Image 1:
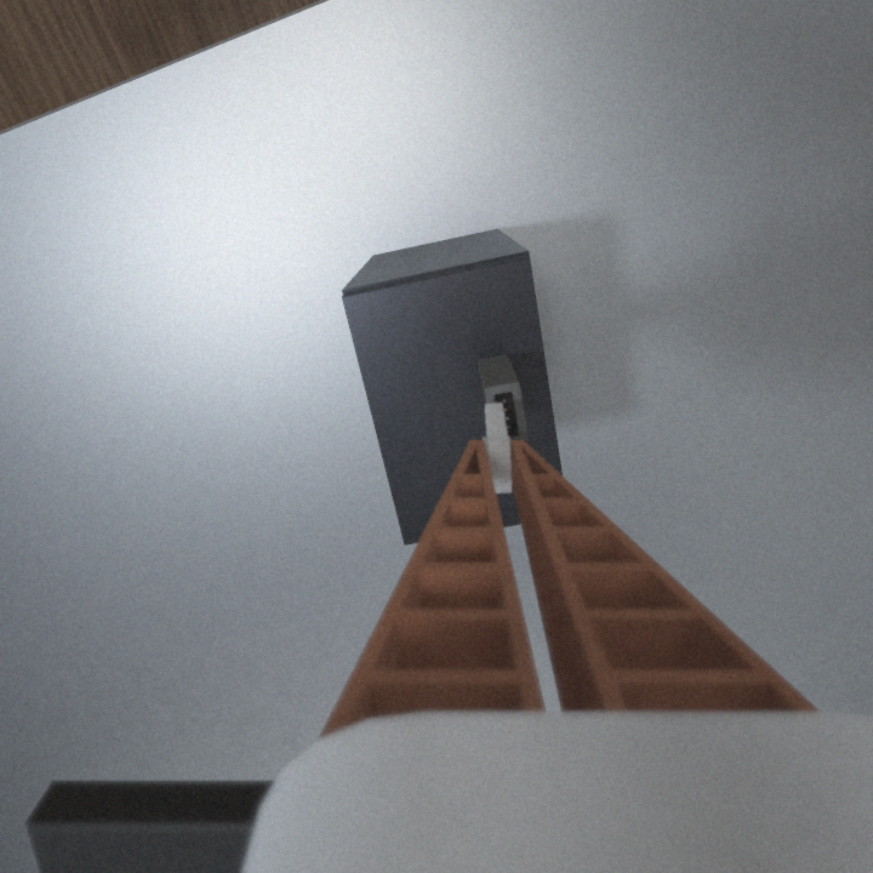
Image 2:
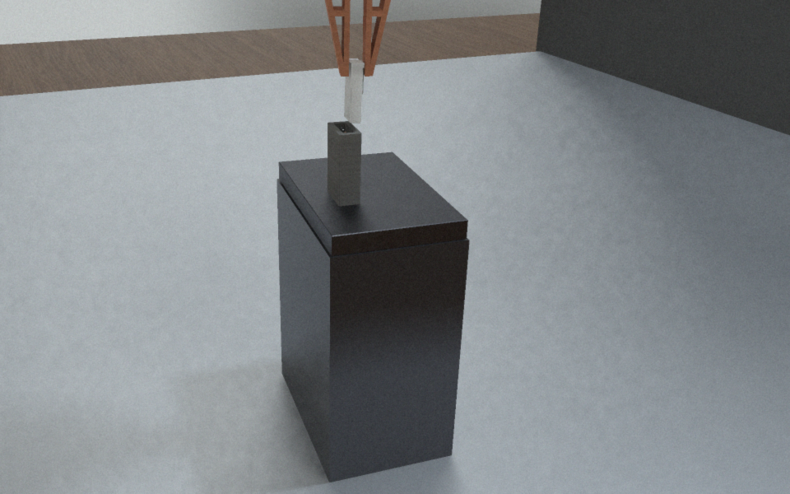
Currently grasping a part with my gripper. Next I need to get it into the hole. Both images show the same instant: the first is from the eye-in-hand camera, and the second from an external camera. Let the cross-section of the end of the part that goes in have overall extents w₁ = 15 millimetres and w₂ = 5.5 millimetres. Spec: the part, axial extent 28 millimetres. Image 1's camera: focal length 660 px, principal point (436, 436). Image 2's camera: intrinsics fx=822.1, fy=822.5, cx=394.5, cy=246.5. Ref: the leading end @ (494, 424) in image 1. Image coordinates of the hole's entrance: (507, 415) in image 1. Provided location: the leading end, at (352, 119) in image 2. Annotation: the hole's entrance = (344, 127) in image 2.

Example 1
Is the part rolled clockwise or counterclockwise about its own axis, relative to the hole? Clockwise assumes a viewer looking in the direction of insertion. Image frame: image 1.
clockwise
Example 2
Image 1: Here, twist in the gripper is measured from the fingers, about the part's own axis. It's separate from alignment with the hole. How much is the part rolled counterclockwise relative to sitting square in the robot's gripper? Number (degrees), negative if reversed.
5
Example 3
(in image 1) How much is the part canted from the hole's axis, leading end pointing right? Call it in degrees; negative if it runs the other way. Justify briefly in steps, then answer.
Leading end at (494, 424)
20 mm back along its center line: (498, 454)
If it were straight, that would be at (500, 448)
The difference has a component of 3.6 px left
At about 3.54 px/mm, that's 3.6 / 3.54 = 1.0 mm
Its tail end leans asin(1.0 / 20) = 3° that way, so its leading end points right
Answer: 3
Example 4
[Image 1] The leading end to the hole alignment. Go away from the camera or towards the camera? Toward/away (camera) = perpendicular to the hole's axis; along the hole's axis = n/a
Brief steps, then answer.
Image 1: leading end at (494, 424), hole at (507, 415)
Image 2: leading end at (352, 119), hole at (344, 127)
Let g be the gap along the axis, d the offset away from image 1's camera, and s the offset to the right in image 1
s ≈ -4.4 mm
In image 1 it looks 1.7 mm out along the axis: 0.34 g + 0.94 d + 0.03 s = 1.7
In image 2 it looks 3.9 mm out along the axis: 0.96 g + 0.27 d - 0.11 s = 3.9
Solving: g = 3.4 mm, d = 0.7 mm
Answer: towards
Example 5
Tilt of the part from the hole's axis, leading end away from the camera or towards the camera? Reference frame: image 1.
towards
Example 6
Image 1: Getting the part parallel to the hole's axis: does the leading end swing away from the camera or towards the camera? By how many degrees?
away, 4°
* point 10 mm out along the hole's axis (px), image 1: (510, 426)
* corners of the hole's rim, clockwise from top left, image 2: (333, 123), (345, 122), (354, 132), (343, 133)
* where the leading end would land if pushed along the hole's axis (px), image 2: (352, 126)
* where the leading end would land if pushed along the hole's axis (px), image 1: (493, 421)
